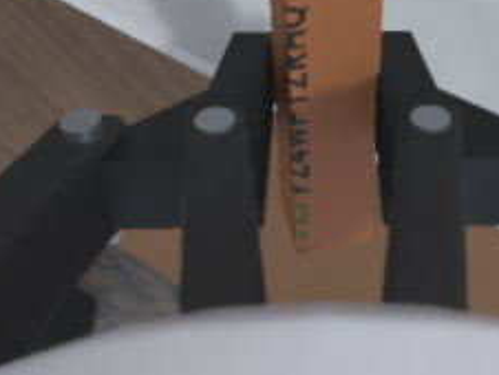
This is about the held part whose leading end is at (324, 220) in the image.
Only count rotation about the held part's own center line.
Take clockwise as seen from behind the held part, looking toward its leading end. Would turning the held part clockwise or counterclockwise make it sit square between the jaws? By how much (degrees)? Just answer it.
14 degrees clockwise

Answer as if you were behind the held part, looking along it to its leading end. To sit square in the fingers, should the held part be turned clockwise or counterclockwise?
clockwise

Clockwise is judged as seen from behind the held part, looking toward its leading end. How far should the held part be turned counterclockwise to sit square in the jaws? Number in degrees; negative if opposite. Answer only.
-14

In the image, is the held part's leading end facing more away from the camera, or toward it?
away
